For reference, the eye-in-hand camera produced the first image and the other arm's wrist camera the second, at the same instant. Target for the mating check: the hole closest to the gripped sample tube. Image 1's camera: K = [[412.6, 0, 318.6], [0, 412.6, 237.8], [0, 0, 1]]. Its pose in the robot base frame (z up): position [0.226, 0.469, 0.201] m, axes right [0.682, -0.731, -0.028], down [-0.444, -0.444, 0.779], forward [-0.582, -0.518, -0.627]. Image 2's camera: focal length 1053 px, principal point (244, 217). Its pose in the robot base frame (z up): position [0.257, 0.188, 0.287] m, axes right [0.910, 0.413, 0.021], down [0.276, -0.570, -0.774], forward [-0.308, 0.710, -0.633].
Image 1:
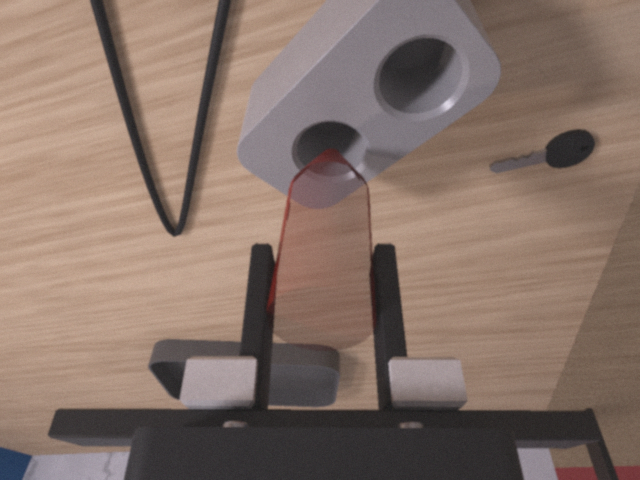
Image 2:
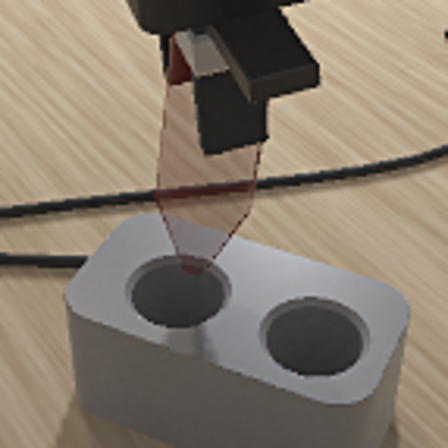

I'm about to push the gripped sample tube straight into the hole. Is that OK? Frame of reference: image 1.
No. Tilt the gripped sample tube's rear end 7.5 deg away from the camera, pivoting on its leading end. Move the gripped sample tube 5.1 mm away from the camera. Then guide it straight in.
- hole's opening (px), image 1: (331, 153)
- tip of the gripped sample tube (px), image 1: (331, 156)
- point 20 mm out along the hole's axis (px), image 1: (330, 188)
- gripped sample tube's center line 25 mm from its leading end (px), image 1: (328, 196)
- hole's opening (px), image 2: (178, 290)
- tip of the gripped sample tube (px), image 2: (194, 268)
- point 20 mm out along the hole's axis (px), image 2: (177, 239)
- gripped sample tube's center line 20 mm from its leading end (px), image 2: (201, 213)
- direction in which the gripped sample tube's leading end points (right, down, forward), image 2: [-0.13, 0.81, 0.57]
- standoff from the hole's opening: 7.6 mm
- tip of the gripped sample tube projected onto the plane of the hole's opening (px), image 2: (194, 286)
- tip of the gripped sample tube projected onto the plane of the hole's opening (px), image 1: (331, 143)
